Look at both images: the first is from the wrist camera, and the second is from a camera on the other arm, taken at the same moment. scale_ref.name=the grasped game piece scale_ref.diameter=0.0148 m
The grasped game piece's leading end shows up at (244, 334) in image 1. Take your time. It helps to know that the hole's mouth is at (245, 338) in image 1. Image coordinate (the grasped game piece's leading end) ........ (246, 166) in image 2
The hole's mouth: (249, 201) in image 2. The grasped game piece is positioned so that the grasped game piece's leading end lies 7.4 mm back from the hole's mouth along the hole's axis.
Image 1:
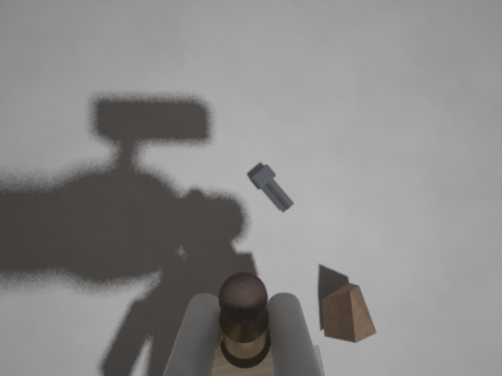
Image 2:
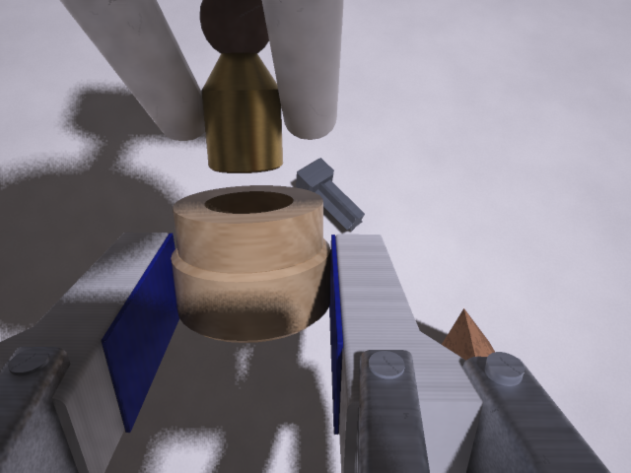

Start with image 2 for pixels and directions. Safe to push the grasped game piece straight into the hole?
Yes. It's lined up and straight, so guide it straight in.
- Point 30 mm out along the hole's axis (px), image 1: (243, 300)
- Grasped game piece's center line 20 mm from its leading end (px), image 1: (243, 308)
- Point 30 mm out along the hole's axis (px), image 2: (240, 45)
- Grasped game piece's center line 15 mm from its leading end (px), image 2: (241, 88)
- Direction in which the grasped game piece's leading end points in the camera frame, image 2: [0.01, 0.95, 0.33]
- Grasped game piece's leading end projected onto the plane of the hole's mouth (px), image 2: (248, 202)
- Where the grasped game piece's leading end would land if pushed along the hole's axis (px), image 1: (245, 341)
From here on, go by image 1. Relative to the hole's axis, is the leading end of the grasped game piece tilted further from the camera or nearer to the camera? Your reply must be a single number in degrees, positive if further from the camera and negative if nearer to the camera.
0
